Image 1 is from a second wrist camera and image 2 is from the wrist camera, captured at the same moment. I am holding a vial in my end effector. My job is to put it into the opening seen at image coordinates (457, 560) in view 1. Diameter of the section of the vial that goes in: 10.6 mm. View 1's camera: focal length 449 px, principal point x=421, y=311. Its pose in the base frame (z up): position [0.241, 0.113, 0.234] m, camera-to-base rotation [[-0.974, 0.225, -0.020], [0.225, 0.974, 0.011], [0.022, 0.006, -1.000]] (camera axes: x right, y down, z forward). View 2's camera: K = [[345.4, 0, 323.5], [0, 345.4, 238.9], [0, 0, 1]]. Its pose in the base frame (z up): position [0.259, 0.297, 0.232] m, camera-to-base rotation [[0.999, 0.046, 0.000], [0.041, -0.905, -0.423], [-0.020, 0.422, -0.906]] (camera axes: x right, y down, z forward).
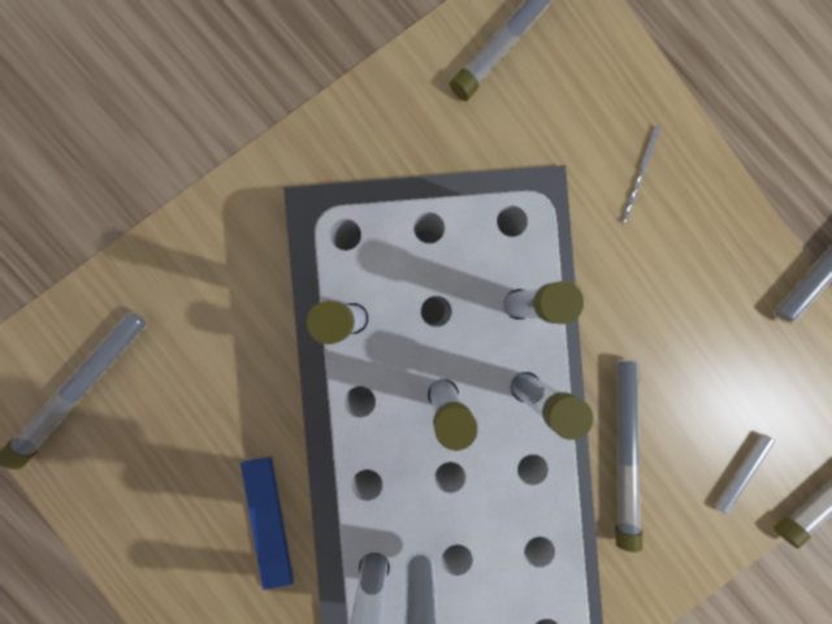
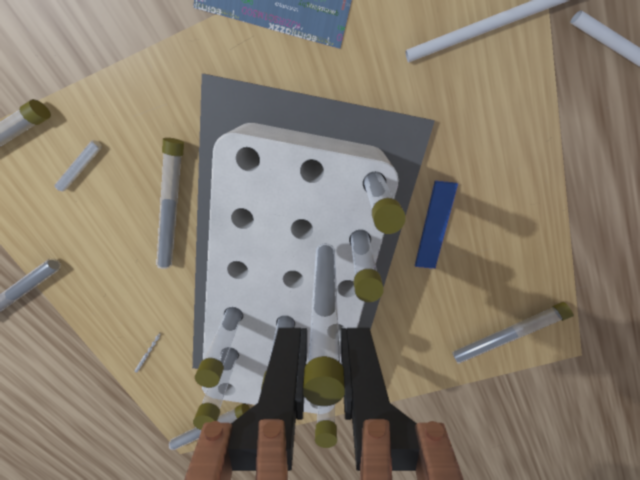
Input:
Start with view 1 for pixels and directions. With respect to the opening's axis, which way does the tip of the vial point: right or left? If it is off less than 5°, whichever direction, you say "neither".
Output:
neither
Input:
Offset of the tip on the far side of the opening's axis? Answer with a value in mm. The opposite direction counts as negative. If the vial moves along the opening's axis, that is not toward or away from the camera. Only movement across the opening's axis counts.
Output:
-6
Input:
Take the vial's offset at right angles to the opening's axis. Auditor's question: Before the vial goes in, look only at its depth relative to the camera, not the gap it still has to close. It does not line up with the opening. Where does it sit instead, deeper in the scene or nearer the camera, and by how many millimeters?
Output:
Nearer the camera, 6 mm
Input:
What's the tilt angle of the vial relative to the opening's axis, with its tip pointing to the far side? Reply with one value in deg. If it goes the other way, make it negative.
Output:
0
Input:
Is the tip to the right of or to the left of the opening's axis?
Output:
Left
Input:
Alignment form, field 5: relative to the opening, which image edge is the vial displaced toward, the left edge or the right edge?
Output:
Left edge
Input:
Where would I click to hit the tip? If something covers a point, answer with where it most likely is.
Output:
x=420, y=564
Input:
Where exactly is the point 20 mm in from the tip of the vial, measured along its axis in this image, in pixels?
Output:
x=420, y=597
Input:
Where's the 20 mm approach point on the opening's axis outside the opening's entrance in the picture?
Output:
x=462, y=590
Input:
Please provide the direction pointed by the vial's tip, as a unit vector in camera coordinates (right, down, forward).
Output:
[-0.01, -0.01, 1.00]
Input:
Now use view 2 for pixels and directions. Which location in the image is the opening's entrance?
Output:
x=301, y=229
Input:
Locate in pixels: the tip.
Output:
x=325, y=251
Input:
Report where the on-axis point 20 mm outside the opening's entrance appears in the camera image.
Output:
x=298, y=244
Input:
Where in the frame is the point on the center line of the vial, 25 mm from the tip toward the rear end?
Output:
x=325, y=274
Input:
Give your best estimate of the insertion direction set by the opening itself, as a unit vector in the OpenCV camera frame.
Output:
[0.02, -0.42, 0.91]
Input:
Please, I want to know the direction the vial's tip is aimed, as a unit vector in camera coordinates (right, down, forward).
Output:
[0.01, -0.42, 0.91]
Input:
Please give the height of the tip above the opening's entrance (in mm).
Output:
11
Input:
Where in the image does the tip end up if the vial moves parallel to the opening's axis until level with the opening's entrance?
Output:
x=325, y=242
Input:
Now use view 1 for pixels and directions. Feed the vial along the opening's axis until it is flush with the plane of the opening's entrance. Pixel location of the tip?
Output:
x=419, y=549
